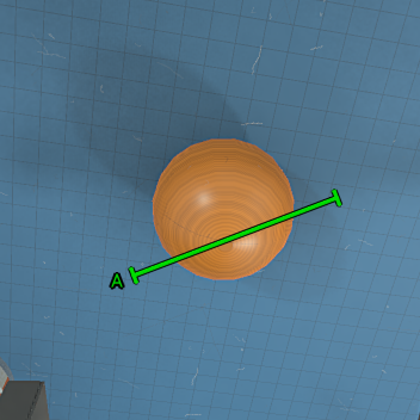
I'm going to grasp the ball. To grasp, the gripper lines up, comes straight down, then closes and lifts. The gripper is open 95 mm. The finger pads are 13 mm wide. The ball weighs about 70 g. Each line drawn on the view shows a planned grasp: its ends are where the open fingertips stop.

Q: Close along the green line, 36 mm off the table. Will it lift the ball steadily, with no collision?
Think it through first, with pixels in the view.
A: Open fingertips: (133, 275) and (336, 197)
Way in: clear.
The fingers overlap it by 24 mm from their tips.
Width at the pads: 57 mm
Once gripped, the pads press on it about 15° from head-on.
Weight: about 70 g
Center of mass: (223, 208), 12 mm horizontally from the middle of where it's gripped
The pads can hold that.
Answer: Yes.
